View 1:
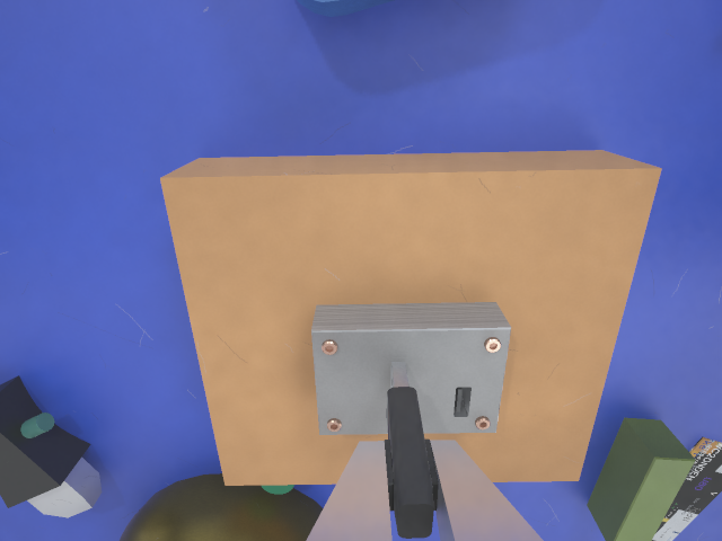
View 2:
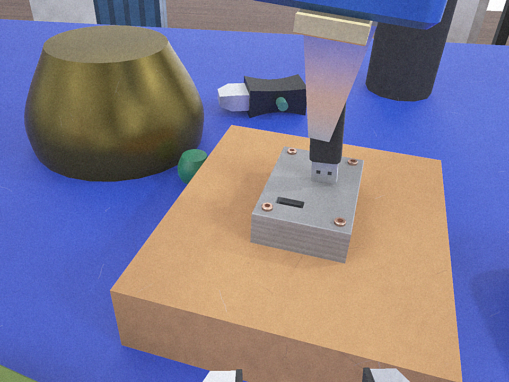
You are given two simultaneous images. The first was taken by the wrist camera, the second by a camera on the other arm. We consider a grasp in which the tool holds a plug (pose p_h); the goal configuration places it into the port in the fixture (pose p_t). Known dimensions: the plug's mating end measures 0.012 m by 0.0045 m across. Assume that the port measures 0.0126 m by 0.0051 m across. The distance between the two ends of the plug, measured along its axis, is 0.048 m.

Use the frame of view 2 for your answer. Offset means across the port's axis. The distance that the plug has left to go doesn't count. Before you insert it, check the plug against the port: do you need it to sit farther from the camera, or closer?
Closer

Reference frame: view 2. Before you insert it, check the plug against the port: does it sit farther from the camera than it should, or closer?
Farther

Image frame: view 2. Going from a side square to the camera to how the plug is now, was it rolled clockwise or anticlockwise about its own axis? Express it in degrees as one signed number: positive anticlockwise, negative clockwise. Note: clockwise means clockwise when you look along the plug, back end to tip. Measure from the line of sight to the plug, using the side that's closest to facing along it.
-7.1

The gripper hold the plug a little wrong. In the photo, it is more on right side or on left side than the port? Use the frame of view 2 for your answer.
Right side

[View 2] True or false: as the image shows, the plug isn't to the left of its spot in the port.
True

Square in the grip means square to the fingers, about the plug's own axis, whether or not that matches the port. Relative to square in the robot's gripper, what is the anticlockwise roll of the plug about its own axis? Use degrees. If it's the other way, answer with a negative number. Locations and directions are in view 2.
0.0

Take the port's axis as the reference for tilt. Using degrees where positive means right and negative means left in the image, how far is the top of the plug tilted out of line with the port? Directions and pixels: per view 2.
-4.4°

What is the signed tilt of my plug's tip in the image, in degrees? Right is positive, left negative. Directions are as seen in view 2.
4.4°

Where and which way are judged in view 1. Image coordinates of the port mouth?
(462, 402)

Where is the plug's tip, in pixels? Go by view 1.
(397, 375)

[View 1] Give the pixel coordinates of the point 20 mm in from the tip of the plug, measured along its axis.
(403, 424)

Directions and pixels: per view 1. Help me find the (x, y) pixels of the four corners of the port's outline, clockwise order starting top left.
(456, 387), (471, 387), (468, 416), (453, 416)

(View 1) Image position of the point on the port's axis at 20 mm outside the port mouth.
(477, 449)

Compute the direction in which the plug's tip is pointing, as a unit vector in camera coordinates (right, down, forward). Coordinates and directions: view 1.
[-0.01, -0.48, 0.88]

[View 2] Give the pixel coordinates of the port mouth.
(289, 202)

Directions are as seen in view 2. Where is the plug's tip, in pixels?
(324, 180)

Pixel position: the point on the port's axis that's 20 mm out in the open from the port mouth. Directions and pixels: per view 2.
(293, 164)

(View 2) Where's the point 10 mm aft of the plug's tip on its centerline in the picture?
(325, 162)

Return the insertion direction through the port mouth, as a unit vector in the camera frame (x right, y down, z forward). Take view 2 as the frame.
[-0.04, 0.81, 0.58]

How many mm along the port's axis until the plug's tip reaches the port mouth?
0.6 mm

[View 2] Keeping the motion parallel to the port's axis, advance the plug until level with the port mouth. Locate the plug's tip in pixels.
(323, 181)

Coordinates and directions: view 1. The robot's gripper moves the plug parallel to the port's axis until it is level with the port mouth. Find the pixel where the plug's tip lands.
(397, 374)

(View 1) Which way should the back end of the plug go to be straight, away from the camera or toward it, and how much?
Toward the camera, 4.3 degrees.
